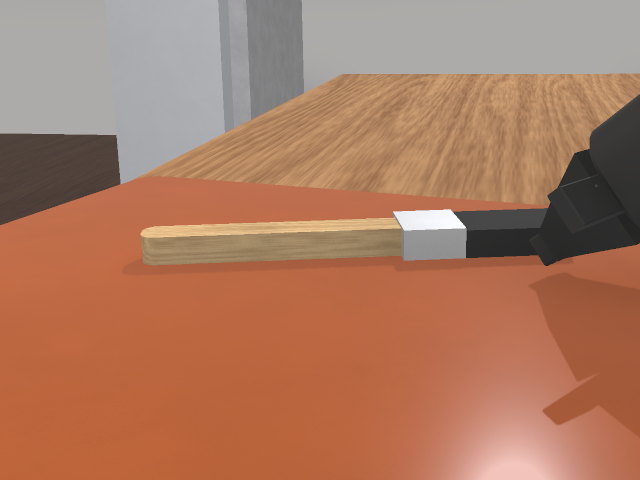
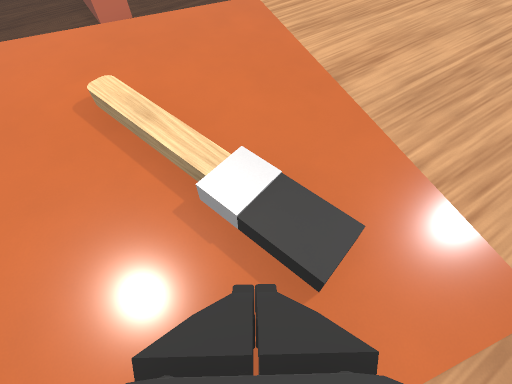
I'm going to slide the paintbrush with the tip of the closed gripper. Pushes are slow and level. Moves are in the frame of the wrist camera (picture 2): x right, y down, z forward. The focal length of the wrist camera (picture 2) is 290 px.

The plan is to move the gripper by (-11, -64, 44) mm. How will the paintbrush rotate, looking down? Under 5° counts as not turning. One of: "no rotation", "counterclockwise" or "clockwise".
counterclockwise

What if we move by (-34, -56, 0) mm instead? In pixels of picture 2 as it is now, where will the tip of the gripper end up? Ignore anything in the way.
(163, 149)

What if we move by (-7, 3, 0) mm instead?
(235, 307)
